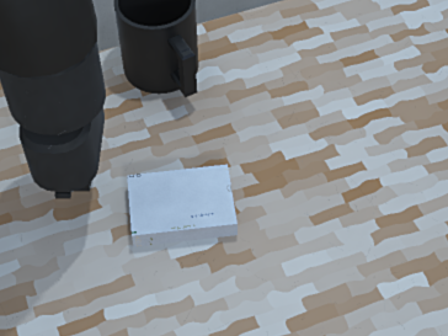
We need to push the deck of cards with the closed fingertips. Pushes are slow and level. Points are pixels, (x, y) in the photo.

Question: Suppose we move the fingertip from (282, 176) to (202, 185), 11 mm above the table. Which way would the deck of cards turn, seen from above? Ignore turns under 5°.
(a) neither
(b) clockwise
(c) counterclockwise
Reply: c
